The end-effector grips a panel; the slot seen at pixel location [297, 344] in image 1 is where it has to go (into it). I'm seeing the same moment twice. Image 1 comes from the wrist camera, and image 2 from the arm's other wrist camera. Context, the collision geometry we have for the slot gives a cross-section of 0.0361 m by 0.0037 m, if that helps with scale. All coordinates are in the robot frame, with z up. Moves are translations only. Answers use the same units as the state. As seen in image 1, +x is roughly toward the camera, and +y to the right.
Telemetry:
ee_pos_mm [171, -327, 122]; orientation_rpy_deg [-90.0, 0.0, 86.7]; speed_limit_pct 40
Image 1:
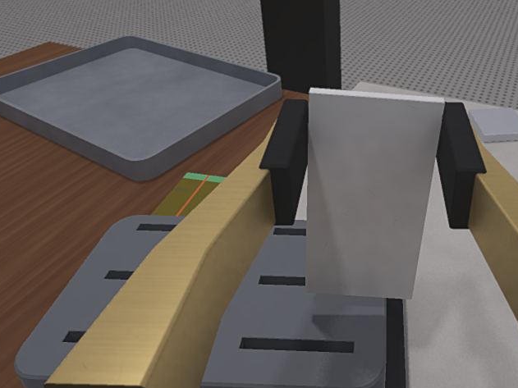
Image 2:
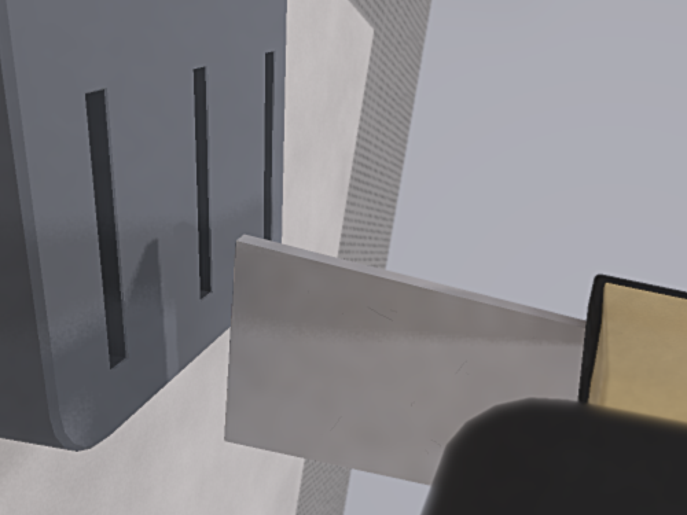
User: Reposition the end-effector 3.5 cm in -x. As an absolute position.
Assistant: [136, -327, 122]
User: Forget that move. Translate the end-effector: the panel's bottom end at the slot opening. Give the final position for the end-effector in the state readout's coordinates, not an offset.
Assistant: [182, -347, 113]
